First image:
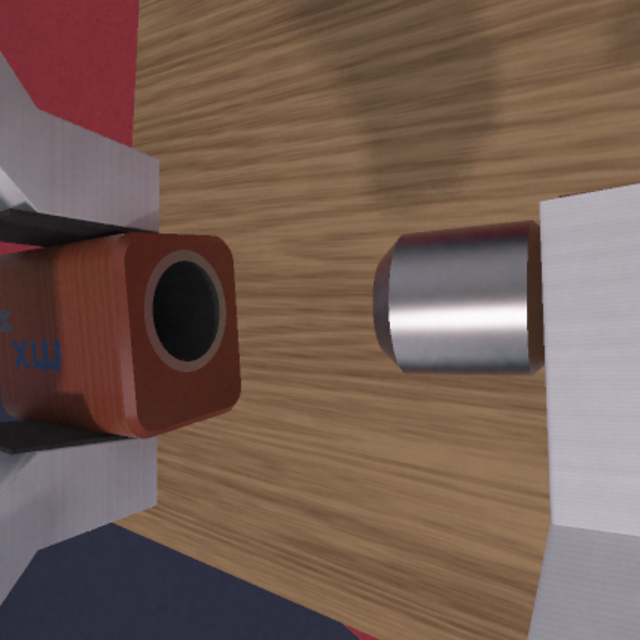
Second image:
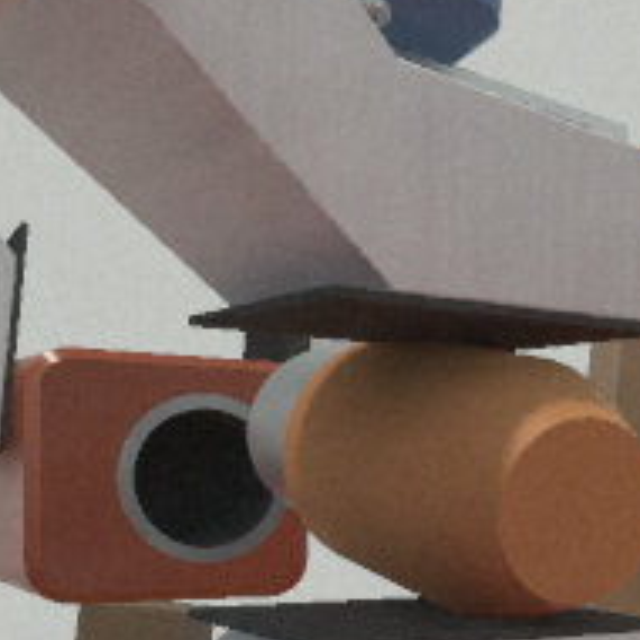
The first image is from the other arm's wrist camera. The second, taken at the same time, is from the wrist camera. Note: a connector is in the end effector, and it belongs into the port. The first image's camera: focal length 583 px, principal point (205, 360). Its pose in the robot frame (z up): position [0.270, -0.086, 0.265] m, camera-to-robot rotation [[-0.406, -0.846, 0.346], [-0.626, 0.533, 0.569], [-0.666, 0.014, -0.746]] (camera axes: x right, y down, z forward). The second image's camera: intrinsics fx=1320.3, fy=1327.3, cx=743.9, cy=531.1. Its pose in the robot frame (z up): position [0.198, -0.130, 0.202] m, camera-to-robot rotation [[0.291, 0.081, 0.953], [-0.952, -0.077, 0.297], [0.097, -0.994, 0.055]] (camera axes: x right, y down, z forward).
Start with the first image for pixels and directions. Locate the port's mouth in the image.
(188, 311)

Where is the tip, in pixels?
(386, 305)

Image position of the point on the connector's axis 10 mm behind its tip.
(504, 300)

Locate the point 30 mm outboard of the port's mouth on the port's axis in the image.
(413, 302)

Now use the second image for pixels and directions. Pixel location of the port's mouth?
(207, 478)

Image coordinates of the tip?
(323, 429)

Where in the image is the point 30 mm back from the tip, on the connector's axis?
(509, 488)

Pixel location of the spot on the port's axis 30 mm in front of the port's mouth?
(327, 483)

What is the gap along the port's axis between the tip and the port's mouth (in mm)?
29.0 mm

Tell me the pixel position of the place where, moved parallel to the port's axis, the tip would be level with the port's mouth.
(207, 434)

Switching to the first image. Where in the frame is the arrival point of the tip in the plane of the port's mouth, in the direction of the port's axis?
(166, 313)

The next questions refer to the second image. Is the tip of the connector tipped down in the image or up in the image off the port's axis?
up

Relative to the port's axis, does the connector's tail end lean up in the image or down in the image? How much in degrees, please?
down, 8°

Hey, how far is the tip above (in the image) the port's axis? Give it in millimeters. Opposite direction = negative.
4.2

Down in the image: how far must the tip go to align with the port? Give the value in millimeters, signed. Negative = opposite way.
4.2

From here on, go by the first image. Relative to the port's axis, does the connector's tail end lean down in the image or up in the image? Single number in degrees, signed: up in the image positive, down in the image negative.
0

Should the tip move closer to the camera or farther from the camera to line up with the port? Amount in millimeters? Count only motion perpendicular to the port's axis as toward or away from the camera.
farther, 4.2 mm

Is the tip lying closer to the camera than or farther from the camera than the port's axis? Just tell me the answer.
closer
